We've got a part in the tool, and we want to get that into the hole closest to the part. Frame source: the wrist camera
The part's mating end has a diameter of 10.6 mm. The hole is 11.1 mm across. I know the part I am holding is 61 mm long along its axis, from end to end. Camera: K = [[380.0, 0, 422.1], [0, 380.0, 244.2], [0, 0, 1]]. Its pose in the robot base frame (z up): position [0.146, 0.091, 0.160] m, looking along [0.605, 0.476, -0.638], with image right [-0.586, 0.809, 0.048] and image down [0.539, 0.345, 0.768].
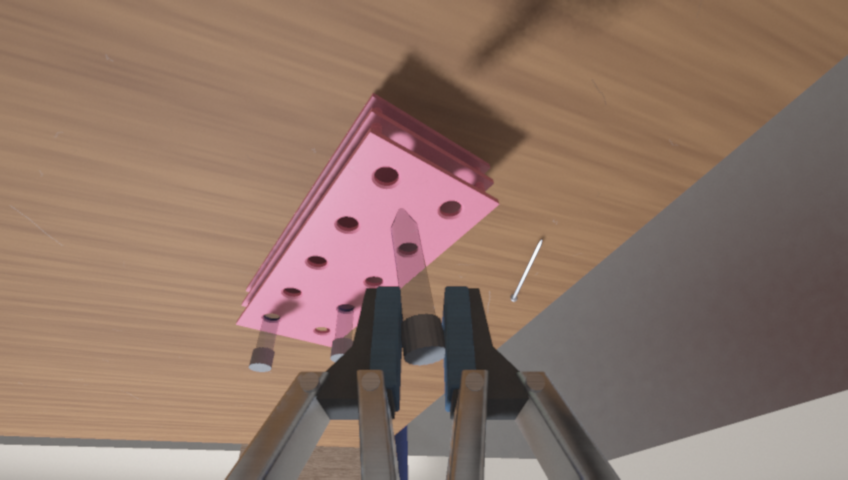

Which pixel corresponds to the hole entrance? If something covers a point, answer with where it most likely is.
[386, 177]
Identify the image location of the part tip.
[401, 210]
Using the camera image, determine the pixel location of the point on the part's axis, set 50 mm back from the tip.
[420, 323]
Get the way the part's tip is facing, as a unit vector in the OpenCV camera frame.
[-0.15, -0.77, 0.62]
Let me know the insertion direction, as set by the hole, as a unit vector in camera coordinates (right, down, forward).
[-0.05, -0.77, 0.64]
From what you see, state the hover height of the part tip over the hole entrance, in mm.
22.5 mm
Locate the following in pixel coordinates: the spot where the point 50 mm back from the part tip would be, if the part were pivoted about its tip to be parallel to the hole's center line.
[403, 324]
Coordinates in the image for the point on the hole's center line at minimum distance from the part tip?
[385, 214]
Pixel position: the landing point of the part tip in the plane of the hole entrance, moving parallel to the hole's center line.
[400, 173]
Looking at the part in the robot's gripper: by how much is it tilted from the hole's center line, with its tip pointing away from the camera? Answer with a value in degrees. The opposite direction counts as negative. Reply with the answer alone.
-0.1
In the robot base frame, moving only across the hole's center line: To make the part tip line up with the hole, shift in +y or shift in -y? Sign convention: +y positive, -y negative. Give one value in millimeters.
-3.8
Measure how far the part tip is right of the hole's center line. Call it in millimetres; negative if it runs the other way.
6.2
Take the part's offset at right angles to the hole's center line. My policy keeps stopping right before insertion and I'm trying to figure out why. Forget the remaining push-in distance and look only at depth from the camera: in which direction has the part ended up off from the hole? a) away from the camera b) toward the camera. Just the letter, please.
b
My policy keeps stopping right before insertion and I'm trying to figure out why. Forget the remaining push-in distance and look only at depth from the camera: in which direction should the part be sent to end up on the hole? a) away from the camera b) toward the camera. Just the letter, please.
a
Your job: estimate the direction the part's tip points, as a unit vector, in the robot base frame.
[0.06, -0.09, -0.99]
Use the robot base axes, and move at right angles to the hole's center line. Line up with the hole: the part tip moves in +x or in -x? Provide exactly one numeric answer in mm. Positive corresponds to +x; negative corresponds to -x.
5.5
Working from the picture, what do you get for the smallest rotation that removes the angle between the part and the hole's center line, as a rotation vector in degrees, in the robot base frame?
[5, 3, 0]
